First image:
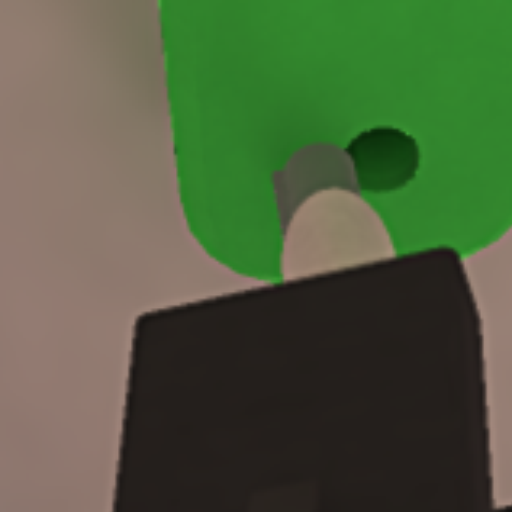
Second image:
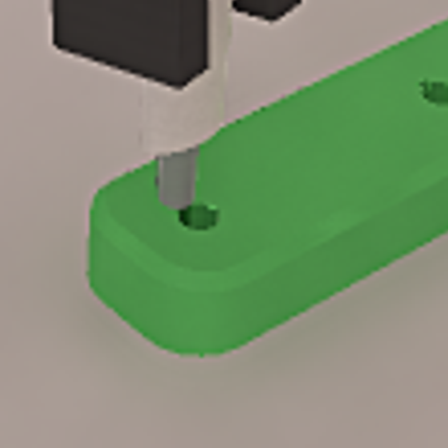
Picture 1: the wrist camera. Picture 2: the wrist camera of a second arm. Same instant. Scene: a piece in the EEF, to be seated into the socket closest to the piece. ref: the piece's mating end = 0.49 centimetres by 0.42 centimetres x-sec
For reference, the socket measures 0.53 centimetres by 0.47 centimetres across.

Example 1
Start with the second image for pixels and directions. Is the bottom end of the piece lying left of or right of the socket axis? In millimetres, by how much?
2.7 mm left
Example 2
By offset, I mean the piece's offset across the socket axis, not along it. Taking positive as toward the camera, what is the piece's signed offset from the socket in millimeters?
-2.6 mm
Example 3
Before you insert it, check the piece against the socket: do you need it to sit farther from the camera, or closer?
Closer
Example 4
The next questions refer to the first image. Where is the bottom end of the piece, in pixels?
(318, 170)
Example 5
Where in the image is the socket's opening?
(380, 160)
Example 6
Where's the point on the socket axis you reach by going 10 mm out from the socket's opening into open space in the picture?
(407, 266)
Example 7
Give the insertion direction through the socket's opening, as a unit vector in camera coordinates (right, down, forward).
[-0.14, -0.43, 0.89]
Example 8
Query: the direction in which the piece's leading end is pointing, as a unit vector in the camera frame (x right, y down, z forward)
[-0.14, -0.44, 0.89]
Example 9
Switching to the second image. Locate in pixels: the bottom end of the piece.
(176, 197)
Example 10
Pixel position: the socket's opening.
(198, 215)
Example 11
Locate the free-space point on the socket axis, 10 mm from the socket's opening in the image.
(205, 143)
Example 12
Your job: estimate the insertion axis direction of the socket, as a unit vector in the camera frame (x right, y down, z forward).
[0.01, 0.82, 0.57]
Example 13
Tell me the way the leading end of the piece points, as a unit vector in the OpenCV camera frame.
[0.02, 0.82, 0.58]
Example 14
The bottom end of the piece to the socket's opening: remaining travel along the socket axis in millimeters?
0.2 mm
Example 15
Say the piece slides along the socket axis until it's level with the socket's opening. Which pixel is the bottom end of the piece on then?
(175, 198)
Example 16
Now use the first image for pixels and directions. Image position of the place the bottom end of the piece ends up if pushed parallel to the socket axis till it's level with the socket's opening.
(318, 168)
